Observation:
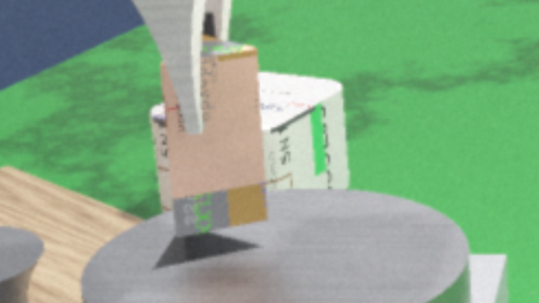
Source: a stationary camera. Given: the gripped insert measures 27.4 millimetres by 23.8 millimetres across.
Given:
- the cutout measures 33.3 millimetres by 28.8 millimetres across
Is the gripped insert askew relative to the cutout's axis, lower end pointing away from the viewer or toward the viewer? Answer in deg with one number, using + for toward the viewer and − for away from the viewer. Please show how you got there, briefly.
If it were straight, the gripped insert would be seen about 68° from end-on
It's seen about 66° from end-on
Its back end leans 68 - 66 = 2° toward the viewer, so its lower end points away from the viewer
Answer: -2

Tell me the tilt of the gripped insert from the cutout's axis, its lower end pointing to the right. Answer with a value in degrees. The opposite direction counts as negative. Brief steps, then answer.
Lower end at (214, 218)
30 mm back along its center line: (206, 121)
If it were straight, that would be at (203, 119)
The difference has a component of 3.2 px to the right
At about 3.56 px/mm, that's 3.2 / 3.56 = 0.9 mm
Its back end leans asin(0.9 / 30) = 2° that way, so its lower end points to the left
Answer: -2

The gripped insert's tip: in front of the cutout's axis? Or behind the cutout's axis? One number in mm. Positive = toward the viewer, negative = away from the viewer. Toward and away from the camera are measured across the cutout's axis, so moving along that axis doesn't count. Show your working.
Lower end at (214, 218), cutout at (199, 246)
Gap along the axis ≈ 7.2 mm
Pushed straight in, it lands at (217, 241)
Its miss has a component of 3.2 px away from the viewer
Scale that way ≈ 1.31 px/mm
Offset = 3.2 / 1.31 = 2.4 mm
Answer: -2.4
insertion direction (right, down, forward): [0.11, 0.89, 0.45]
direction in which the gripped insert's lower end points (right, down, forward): [0.08, 0.87, 0.49]
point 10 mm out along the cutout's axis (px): (195, 214)
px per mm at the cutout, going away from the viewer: 1.3
